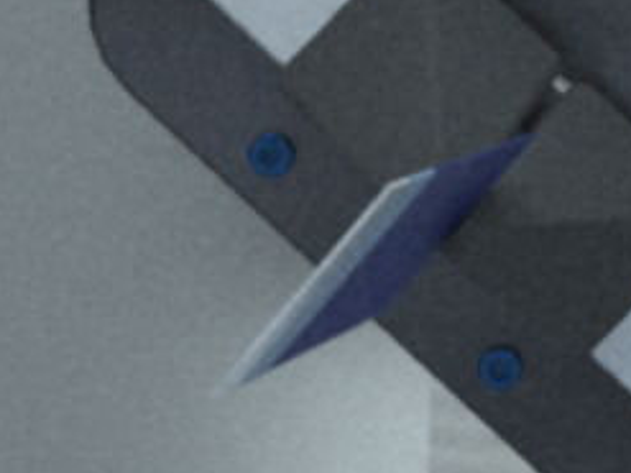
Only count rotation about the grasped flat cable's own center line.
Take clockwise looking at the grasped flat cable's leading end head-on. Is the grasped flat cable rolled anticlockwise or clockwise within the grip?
Anticlockwise
